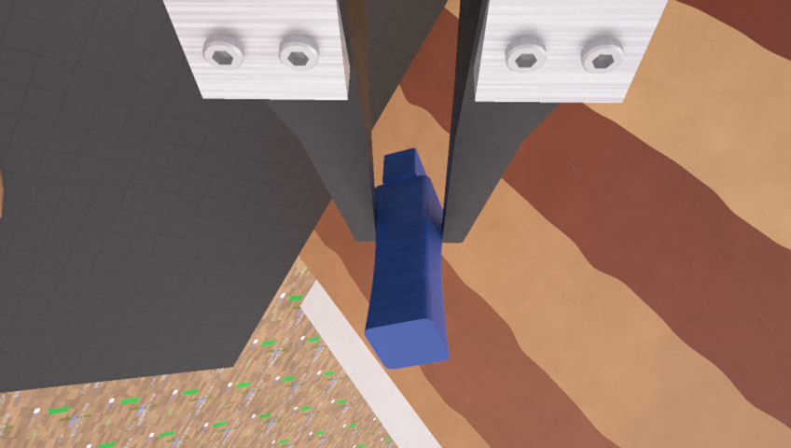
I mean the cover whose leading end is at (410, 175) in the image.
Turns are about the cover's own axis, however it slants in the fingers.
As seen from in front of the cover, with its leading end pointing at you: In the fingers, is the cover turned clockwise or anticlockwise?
clockwise
